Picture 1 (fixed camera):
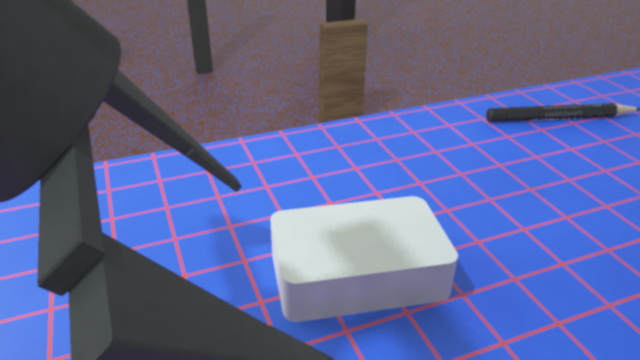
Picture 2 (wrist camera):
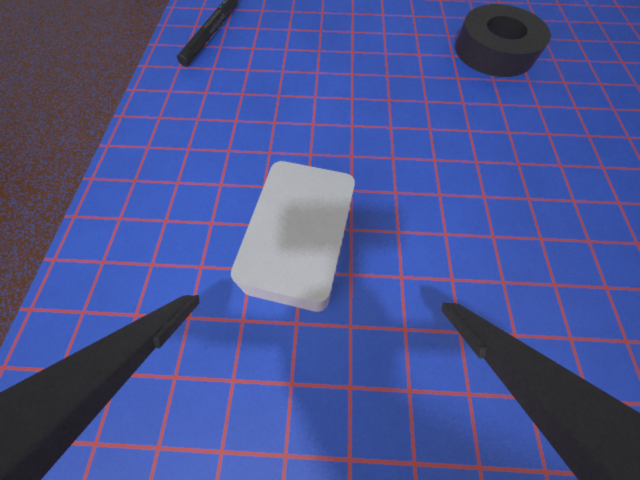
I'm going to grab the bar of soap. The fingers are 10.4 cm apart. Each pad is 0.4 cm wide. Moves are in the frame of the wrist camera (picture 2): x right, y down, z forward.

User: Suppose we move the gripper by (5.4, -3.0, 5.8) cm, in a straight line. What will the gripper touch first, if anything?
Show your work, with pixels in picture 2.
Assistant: Path of the gripper's tip: (320, 302) to (405, 235)
Height above the table: 3.4 cm to -0.6 cm
After 2.2 cm, a finger hits the bar of soap at (239, 279).
Answer: The bar of soap

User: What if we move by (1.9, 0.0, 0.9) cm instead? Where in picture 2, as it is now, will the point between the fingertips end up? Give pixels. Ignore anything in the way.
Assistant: (360, 298)

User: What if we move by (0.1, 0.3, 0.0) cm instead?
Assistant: (323, 309)
